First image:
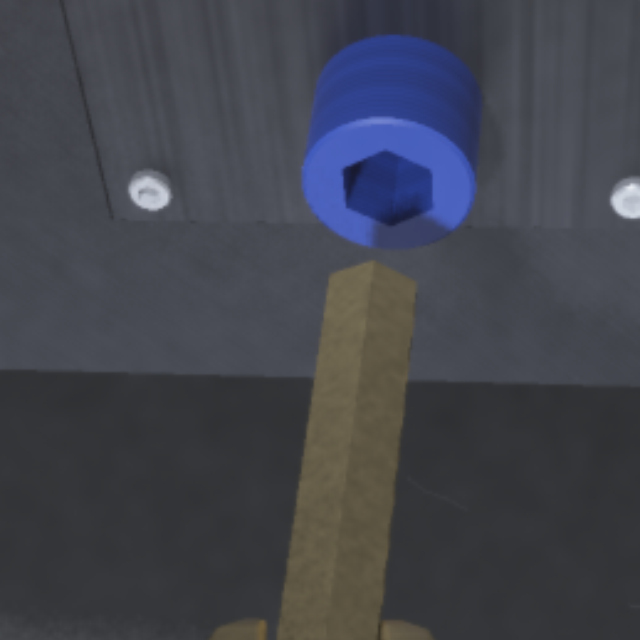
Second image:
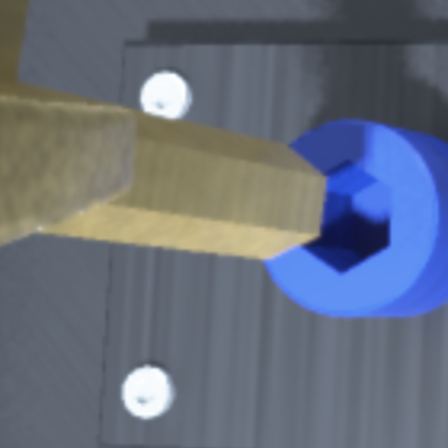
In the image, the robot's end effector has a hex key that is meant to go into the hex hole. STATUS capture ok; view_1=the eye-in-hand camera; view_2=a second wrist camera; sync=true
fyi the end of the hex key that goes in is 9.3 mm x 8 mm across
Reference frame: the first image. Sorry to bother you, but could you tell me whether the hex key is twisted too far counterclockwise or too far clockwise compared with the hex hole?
Clockwise
